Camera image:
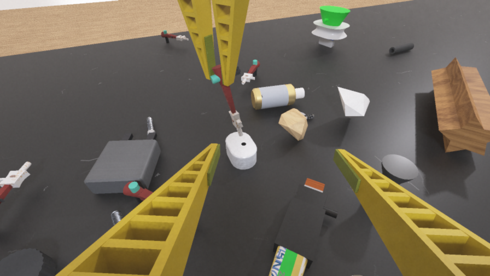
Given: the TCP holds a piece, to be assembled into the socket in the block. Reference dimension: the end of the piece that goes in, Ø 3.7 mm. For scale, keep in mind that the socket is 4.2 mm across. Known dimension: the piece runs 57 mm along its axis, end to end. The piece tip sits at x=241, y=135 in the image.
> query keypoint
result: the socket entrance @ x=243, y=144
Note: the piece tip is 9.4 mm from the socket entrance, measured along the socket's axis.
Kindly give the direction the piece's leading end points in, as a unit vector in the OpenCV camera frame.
[0.25, 0.82, 0.51]

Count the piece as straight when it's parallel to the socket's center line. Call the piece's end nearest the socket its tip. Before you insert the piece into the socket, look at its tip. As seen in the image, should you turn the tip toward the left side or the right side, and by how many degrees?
The left side, 14 degrees

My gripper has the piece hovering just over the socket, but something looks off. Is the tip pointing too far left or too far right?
Too far right.

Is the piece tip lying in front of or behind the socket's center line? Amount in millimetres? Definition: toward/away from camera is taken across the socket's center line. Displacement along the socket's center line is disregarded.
0.7 mm behind

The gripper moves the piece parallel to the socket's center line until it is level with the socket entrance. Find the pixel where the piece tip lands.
x=241, y=143

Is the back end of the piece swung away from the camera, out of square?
Yes

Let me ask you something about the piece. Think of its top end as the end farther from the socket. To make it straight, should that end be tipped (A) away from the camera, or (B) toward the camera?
B

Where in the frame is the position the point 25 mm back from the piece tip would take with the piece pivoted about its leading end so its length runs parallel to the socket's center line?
x=240, y=110
